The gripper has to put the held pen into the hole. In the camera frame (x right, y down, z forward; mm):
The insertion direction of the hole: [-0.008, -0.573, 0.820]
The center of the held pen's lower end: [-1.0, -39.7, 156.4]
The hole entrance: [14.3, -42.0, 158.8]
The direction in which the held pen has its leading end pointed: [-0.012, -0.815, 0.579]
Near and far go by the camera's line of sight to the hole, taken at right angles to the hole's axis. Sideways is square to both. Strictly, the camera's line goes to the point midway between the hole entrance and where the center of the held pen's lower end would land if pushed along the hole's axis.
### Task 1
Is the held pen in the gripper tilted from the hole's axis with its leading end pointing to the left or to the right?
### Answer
right
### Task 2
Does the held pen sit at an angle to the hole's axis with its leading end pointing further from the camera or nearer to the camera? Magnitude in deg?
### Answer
20 degrees nearer
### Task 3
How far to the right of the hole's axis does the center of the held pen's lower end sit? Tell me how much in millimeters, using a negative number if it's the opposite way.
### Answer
-15.3
